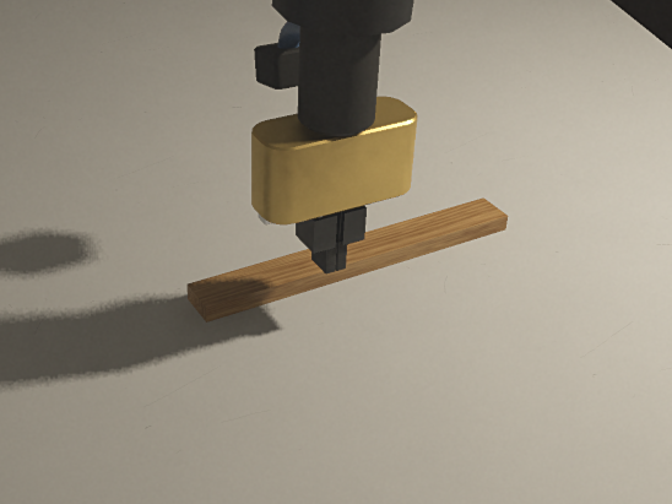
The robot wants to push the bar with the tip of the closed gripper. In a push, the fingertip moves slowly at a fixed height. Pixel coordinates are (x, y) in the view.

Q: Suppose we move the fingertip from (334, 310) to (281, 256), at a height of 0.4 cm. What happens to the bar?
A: It slides, and turns clockwise by about 20° (seen from above).
